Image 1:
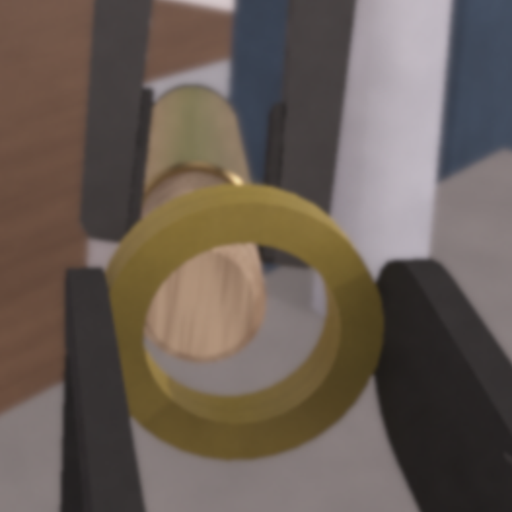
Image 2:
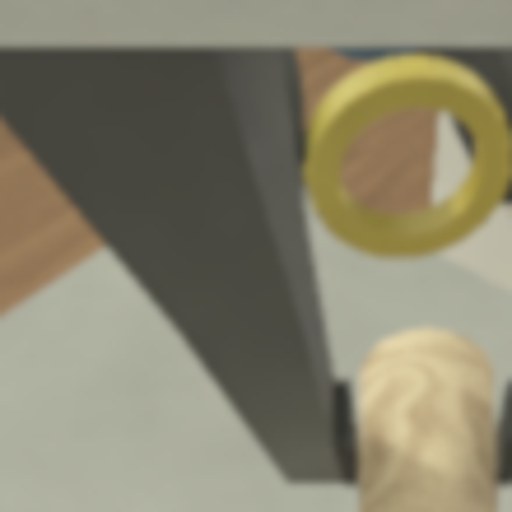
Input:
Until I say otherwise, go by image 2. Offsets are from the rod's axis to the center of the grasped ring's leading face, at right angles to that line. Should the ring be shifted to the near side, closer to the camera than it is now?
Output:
No
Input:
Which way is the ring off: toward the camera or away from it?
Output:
Toward the camera, 8.8 mm.
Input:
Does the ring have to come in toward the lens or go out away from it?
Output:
out
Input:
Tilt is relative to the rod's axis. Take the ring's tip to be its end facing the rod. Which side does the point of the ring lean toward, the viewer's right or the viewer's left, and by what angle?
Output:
The viewer's right, 10°
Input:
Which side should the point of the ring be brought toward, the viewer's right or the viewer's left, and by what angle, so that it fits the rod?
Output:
The viewer's left, 10°
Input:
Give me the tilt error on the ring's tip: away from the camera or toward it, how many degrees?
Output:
Toward the camera, 7°
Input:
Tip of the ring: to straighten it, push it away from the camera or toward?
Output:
Away
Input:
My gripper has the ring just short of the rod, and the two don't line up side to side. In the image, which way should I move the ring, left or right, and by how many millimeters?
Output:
Right, 2.1 mm
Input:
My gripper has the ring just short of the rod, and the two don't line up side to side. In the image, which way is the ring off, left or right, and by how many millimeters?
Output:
Left, 2.1 mm
